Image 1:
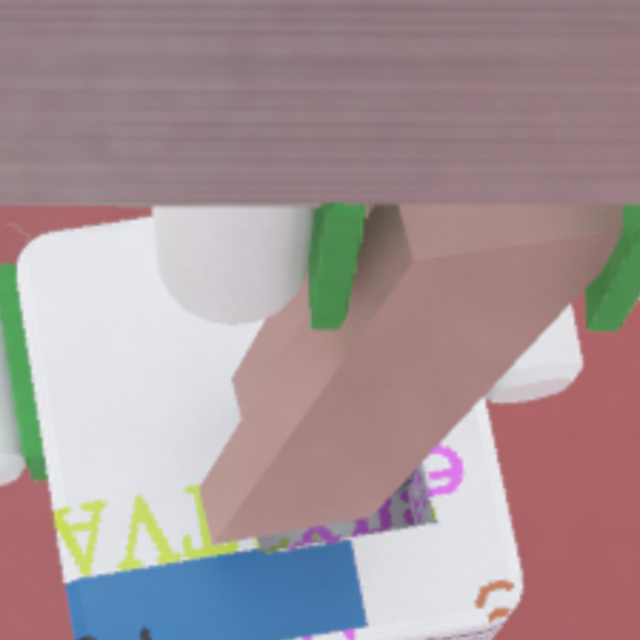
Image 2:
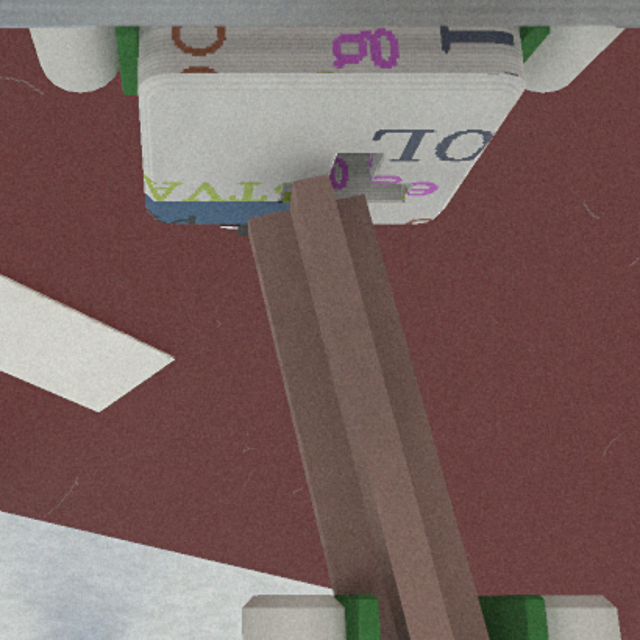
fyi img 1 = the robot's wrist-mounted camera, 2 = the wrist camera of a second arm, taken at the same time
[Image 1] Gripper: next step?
Swing the gripped T-shaped piece's back end 10 deg left and 4 deg closer to the camera, pivoting on its leading end. Roll it 4 deg clockwise, as seen from its back end. Shift the gripped T-shaped piece 5.3 mm right and 1.7 mm farther from the camera. Then guide it straight in.
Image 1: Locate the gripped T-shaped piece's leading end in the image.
(272, 452)
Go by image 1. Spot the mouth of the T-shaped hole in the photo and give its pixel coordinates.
(331, 452)
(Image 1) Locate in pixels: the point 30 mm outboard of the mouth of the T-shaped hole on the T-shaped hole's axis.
(355, 341)
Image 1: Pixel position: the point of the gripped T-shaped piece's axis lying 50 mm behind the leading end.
(439, 213)
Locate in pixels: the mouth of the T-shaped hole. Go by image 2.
(350, 179)
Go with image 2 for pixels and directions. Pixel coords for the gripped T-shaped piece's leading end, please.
(307, 200)
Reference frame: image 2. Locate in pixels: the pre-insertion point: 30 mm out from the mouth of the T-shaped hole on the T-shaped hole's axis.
(365, 421)
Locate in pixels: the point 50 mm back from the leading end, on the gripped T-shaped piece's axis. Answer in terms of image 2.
(417, 625)
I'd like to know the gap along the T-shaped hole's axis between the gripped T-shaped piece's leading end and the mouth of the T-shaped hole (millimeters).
2.8 mm
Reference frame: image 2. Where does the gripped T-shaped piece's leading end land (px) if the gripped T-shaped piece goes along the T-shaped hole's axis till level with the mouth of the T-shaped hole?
(306, 179)
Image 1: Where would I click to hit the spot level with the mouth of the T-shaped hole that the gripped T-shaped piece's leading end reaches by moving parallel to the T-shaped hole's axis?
(271, 460)
